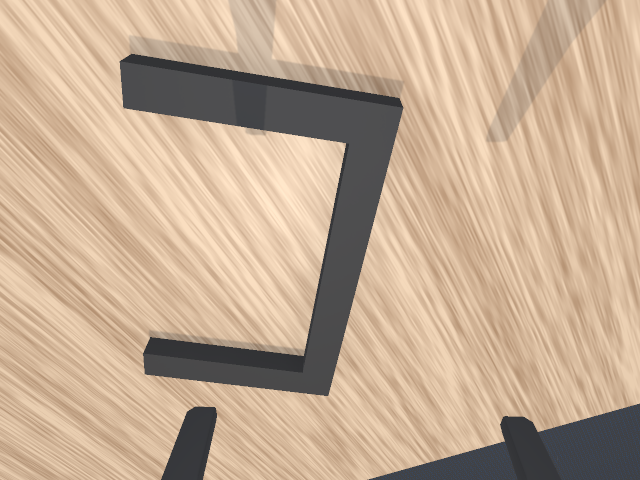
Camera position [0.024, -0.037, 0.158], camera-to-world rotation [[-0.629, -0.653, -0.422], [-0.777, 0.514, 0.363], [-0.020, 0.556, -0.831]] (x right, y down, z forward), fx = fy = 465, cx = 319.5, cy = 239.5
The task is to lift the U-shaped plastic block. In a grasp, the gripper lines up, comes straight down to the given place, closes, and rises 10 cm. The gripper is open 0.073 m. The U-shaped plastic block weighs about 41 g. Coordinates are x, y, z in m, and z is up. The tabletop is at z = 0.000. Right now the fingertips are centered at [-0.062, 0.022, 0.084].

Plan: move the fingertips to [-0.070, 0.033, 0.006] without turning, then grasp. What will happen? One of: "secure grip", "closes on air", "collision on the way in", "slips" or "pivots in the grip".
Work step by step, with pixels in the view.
Open fingertips: [251, 266] and [428, 271]
Their height above the table: 0.006 m
Way in: clear.
The fingers overlap it by 0.005 m from their tips.
Width at the pads: 0.014 m
Once gripped, the pads press on it about 5° from head-on.
Weight: about 41 g
Center of mass: [285, 264], 0.022 m horizontally from the middle of where it's gripped
The pads can hold that.
Answer: secure grip

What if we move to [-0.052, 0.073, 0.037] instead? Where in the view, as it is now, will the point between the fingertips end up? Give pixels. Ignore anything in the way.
[225, 343]
